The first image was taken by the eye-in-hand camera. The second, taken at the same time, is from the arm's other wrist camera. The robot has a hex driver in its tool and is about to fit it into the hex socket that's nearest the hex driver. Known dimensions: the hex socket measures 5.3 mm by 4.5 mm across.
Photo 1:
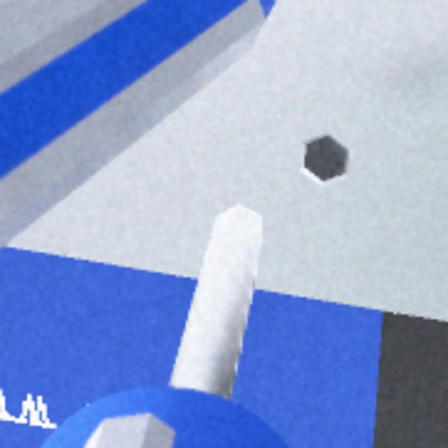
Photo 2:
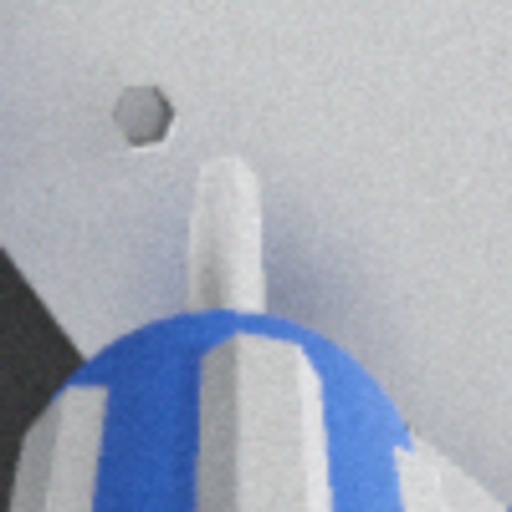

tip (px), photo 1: [239, 227]
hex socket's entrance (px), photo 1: [324, 160]
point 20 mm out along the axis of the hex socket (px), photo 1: [267, 219]
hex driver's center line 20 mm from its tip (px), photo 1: [220, 305]
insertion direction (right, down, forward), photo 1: [0.24, -0.21, 0.95]
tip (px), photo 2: [225, 185]
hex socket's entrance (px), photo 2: [145, 118]
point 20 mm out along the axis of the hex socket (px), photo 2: [185, 142]
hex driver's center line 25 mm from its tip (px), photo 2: [224, 292]
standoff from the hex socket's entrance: 30 mm
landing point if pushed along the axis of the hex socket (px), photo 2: [161, 144]
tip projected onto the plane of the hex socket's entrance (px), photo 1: [327, 138]
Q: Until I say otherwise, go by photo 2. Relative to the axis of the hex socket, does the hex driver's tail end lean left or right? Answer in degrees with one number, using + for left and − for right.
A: 10
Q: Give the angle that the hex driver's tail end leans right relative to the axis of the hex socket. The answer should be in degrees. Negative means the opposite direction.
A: -10
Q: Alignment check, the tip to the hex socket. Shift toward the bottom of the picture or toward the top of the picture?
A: up
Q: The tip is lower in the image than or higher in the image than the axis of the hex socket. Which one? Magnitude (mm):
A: 2 mm lower
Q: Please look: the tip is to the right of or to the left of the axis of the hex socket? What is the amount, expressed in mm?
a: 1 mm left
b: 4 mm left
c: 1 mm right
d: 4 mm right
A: c
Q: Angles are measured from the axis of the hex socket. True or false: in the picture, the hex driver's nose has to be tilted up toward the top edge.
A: False
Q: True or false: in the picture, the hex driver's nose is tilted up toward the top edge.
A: True
